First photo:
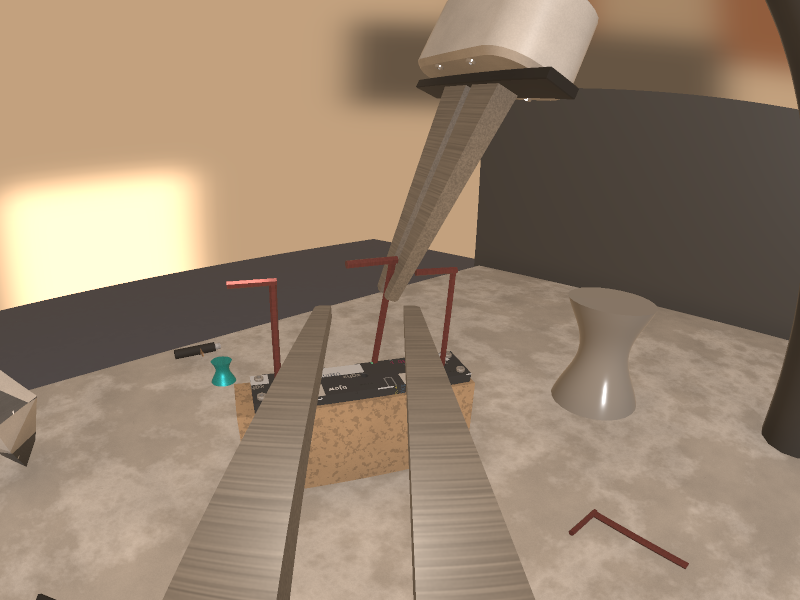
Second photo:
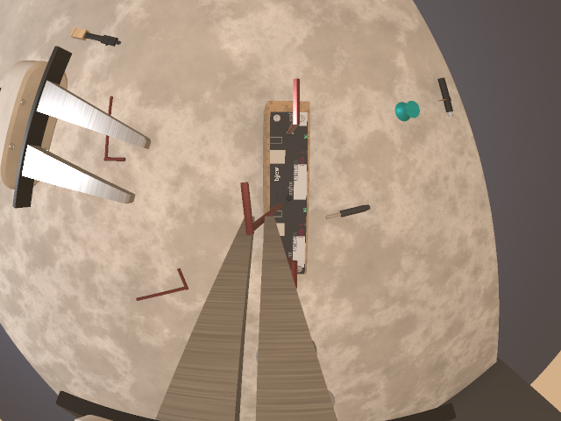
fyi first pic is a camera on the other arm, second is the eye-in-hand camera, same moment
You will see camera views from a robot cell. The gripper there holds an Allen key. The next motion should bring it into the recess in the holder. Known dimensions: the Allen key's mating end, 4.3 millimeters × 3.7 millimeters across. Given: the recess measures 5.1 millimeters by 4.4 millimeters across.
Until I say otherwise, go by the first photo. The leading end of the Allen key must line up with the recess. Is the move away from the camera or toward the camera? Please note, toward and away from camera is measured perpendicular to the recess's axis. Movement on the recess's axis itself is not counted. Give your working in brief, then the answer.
Tip at (374,361), recess at (364,375)
Gap along the axis ≈ 14.2 mm
Pushed straight in, it lands at (373,381)
Its miss has a component of 5.5 px toward the camera
Scale that way ≈ 0.86 px/mm
Offset = 5.5 / 0.86 = 6.4 mm
So: Away
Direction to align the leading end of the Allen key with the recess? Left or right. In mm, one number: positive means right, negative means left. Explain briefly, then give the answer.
Tip at (374,361), recess at (364,375)
Gap along the axis ≈ 14.2 mm
Pushed straight in, it lands at (373,381)
Its miss has a component of 9.3 px right
Scale that way ≈ 1.6 px/mm
Offset = 9.3 / 1.6 = 5.8 mm
So: -5.8
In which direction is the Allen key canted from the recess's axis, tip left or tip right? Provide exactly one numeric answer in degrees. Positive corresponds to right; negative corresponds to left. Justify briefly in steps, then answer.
Tip at (374,361)
50 mm back along its center line: (386,294)
If it were straight, that would be at (378,283)
The difference has a component of 8.3 px right
At about 1.83 px/mm, that's 8.3 / 1.83 = 4.5 mm
Its rear end leans asin(4.5 / 50) = 5° that way, so its tip points left
So: -5
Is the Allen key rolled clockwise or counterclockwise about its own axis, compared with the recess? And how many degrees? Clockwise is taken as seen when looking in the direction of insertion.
Hard to tell from this view: probably between 17° clockwise and 28° counterclockwise. A closer look or another angle would help.
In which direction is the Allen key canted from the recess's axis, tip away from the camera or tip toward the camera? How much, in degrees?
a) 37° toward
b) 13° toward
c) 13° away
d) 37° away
c
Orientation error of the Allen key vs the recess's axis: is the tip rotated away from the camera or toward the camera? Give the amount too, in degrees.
Away, 13°
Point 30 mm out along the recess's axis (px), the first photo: (366,333)
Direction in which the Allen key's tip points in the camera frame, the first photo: [-0.17, 0.81, 0.57]
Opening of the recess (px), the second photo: (289,198)
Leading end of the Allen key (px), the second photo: (280,205)
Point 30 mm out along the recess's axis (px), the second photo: (291,204)
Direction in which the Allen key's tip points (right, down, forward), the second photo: [0.22, -0.20, 0.95]
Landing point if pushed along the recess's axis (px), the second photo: (279,202)
